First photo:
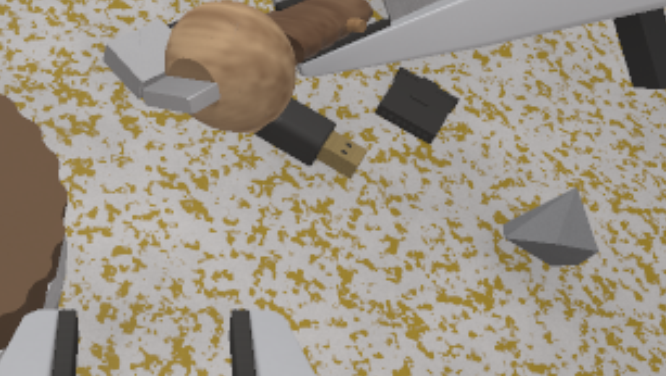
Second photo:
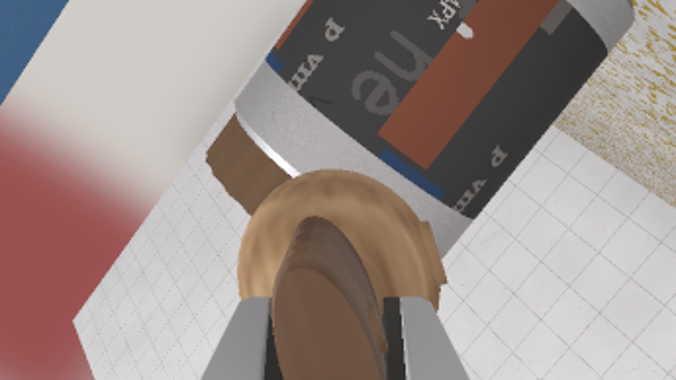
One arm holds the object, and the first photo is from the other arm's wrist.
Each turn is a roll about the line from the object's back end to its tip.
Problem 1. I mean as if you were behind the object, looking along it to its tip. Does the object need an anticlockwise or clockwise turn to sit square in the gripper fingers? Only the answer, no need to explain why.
Clockwise
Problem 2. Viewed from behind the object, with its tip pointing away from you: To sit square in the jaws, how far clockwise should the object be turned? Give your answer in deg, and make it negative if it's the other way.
18
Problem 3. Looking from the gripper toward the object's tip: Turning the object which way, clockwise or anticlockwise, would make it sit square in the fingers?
Clockwise
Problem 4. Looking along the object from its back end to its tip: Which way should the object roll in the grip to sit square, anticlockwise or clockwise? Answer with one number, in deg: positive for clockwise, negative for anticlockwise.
18
